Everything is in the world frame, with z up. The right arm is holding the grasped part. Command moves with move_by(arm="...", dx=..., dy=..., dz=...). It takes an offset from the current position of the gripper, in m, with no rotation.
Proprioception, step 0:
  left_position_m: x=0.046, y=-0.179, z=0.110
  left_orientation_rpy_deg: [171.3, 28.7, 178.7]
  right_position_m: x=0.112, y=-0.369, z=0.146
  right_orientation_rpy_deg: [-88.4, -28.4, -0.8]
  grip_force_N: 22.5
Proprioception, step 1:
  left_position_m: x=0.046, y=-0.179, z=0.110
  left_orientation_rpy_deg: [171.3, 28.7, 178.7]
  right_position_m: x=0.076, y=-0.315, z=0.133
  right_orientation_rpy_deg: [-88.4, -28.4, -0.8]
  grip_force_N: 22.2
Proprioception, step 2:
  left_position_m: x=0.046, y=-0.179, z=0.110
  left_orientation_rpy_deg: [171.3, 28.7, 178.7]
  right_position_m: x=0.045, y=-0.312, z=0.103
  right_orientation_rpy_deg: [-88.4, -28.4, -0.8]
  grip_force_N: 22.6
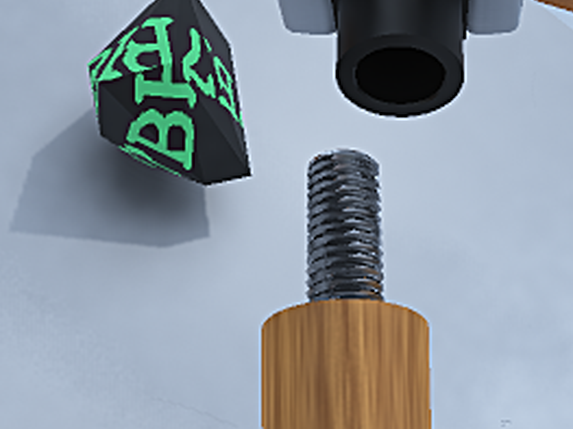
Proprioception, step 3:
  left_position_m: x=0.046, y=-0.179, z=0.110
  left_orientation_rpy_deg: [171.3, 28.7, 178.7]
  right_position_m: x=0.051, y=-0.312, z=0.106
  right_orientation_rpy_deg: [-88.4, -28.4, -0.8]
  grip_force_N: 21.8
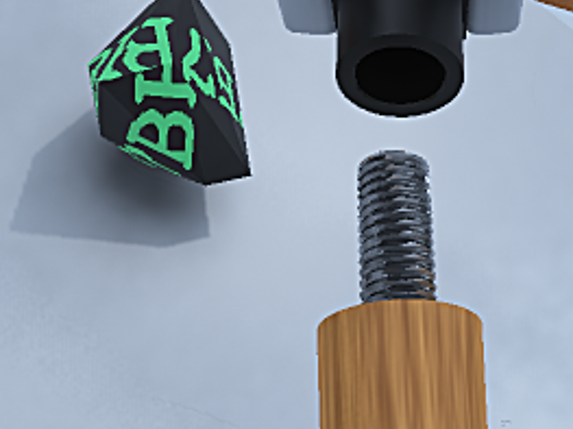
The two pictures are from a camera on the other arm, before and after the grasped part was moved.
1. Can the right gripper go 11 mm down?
move_by(arm="right", dx=0.000, dy=0.000, dz=-0.011)
